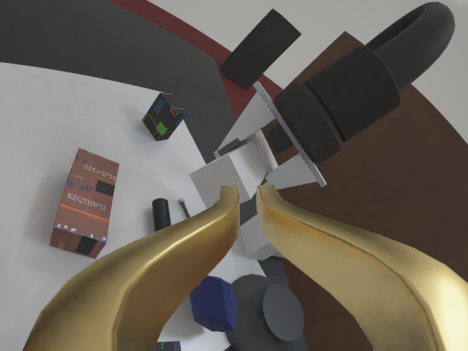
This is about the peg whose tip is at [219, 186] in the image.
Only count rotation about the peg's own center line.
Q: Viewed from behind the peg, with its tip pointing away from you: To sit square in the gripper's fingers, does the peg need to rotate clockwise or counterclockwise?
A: clockwise
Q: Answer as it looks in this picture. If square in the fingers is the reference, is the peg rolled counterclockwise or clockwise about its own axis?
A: clockwise
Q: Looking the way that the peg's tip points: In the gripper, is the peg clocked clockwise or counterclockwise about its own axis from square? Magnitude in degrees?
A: counterclockwise, 8.6°
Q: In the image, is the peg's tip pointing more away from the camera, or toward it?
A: toward
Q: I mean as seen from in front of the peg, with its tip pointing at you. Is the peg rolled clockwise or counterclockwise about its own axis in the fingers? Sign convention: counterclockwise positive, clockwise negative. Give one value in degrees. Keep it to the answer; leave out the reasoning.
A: -8.6
